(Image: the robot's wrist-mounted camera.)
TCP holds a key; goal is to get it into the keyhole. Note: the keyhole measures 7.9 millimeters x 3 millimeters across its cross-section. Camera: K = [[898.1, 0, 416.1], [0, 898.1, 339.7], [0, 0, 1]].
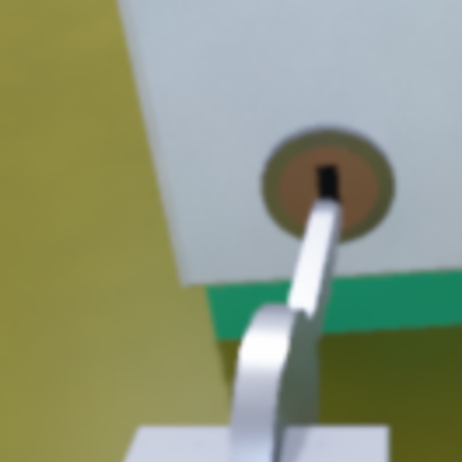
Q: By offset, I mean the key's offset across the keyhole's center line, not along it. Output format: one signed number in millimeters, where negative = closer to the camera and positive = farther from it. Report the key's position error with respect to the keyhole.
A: -3.7
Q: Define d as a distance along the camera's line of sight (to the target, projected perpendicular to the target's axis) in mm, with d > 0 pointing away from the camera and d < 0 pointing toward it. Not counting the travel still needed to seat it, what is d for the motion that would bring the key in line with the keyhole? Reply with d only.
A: 3.7
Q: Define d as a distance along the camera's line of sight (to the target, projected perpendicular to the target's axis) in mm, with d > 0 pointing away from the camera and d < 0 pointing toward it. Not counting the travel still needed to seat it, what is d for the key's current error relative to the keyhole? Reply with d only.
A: -3.7
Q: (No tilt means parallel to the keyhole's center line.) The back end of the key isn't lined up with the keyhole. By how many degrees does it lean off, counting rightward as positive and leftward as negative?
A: -9.0°
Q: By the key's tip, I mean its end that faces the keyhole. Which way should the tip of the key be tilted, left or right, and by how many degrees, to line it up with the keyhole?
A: Left, 9.0 degrees
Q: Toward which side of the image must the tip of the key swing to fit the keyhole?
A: Left
